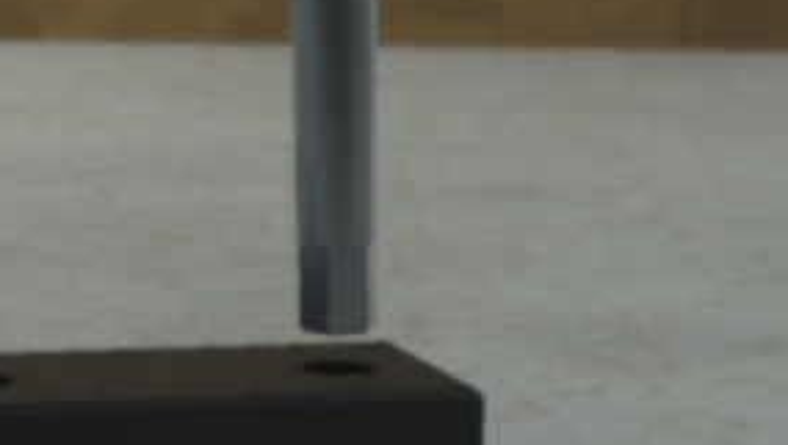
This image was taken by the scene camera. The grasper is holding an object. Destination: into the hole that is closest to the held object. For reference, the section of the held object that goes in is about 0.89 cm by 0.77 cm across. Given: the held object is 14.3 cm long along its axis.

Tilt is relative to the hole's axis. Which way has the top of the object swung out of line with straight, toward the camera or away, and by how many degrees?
Toward the camera, 3°
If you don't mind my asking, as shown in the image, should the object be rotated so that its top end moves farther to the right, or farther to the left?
Its top end should move 2° farther to the right.
